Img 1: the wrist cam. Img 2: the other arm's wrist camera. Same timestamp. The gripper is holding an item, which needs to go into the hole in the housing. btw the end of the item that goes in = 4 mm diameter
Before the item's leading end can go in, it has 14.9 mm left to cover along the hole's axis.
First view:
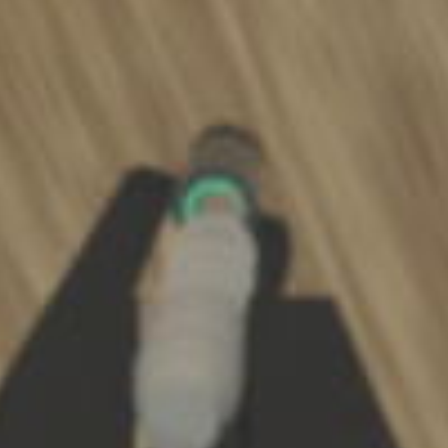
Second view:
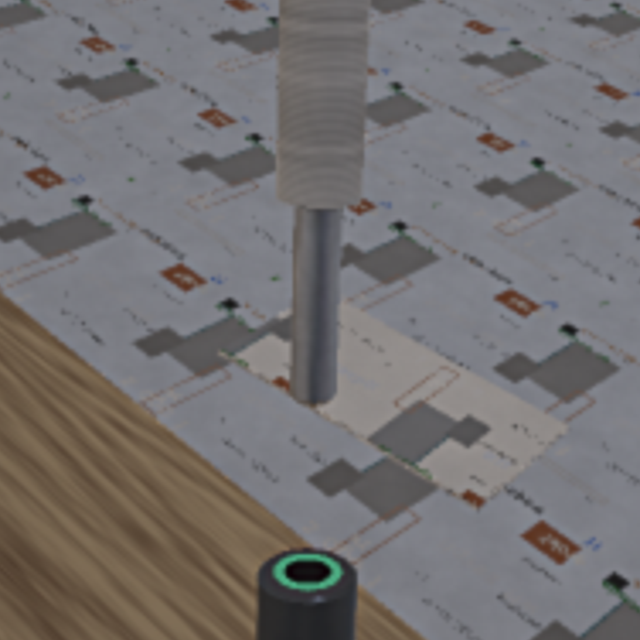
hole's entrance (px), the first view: (214, 210)
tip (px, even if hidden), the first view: (221, 209)
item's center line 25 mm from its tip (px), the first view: (207, 278)
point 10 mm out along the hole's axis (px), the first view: (209, 232)
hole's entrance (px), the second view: (307, 571)
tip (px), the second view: (312, 399)
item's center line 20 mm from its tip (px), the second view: (319, 173)
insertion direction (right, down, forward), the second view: [-0.06, 0.93, 0.36]
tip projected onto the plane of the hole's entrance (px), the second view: (308, 551)
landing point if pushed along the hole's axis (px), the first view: (227, 178)
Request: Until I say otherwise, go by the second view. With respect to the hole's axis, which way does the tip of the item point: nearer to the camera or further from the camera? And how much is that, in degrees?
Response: 0°
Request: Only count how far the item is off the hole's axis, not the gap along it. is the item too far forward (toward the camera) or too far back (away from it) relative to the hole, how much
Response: too far back, 3.5 mm
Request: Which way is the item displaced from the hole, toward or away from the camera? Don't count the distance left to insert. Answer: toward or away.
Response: away
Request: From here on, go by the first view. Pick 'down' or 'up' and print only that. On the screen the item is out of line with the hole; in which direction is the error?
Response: up
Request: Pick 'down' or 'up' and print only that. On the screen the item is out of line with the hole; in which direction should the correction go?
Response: down
